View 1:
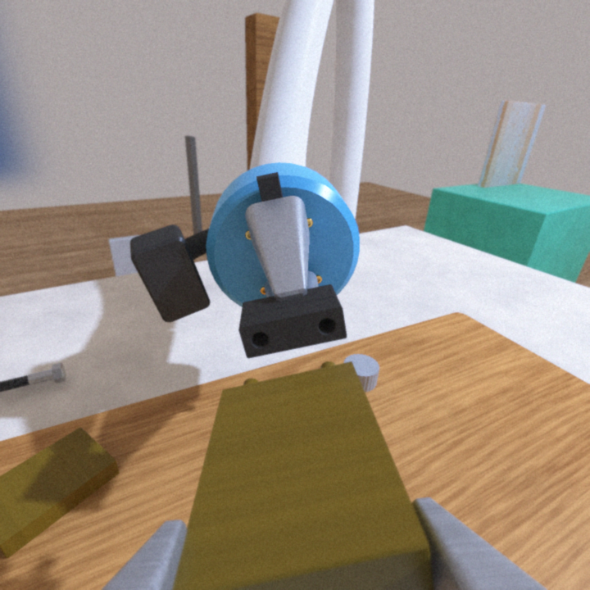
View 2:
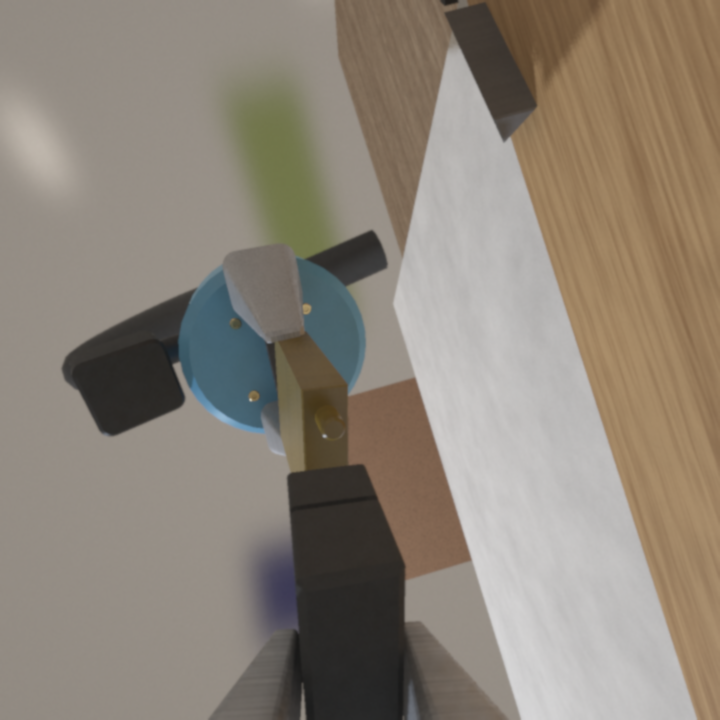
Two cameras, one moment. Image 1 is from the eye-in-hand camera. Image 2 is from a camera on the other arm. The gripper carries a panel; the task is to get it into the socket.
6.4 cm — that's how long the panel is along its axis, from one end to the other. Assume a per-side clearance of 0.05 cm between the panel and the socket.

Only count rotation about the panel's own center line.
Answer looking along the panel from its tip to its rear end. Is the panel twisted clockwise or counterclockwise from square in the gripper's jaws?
Clockwise
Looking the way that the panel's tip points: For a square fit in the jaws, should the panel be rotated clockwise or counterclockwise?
Clockwise
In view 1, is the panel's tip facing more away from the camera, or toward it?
Away
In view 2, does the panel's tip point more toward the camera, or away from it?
Toward
